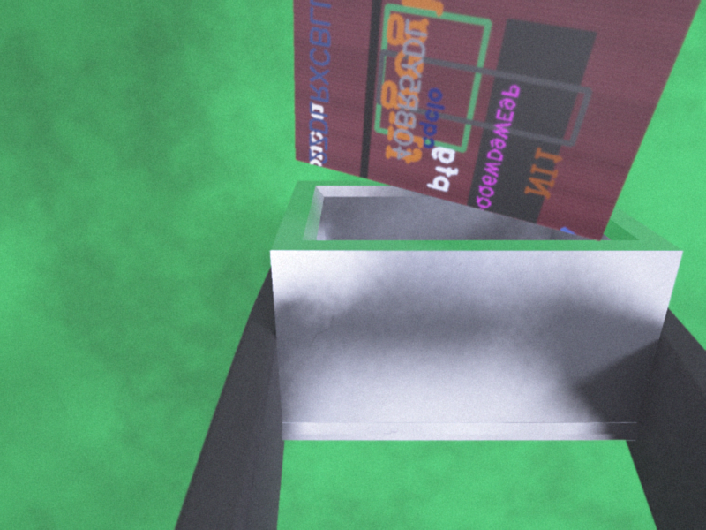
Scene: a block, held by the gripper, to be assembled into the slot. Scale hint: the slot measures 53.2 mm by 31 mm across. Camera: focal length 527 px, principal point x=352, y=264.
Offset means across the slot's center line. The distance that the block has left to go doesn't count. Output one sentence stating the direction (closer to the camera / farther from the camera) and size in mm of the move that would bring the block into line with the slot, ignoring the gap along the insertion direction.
Move it 14.9 mm farther from the camera.
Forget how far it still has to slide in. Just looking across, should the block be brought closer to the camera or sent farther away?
farther away
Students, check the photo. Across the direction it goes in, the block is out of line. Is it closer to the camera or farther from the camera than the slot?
Closer
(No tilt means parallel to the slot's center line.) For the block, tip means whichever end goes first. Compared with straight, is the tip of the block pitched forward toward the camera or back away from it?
The tip is pitched back away from the camera.
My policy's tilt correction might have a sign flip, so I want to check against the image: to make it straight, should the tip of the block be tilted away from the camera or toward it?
The tip should be tilted toward the camera.
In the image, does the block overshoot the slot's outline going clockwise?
Yes.
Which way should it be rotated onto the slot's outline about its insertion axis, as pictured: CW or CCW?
CCW
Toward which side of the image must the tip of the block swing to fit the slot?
Right
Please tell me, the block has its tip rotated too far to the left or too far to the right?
Too far to the left.
